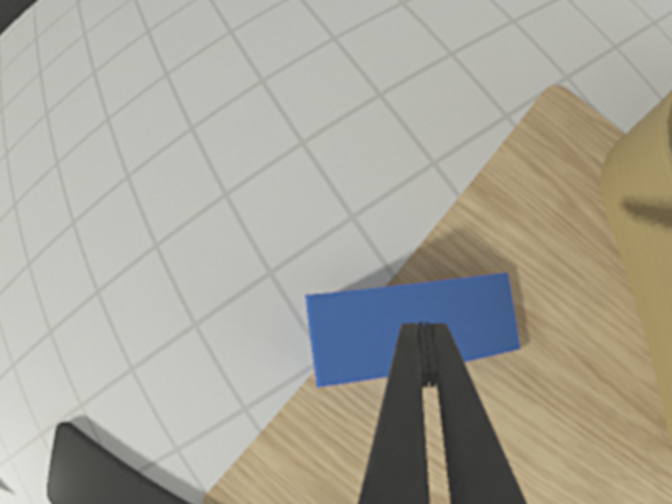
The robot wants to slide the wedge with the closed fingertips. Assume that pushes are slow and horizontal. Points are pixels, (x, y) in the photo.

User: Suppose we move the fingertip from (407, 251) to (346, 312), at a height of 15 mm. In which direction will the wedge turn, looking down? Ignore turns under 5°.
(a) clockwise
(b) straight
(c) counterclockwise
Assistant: c
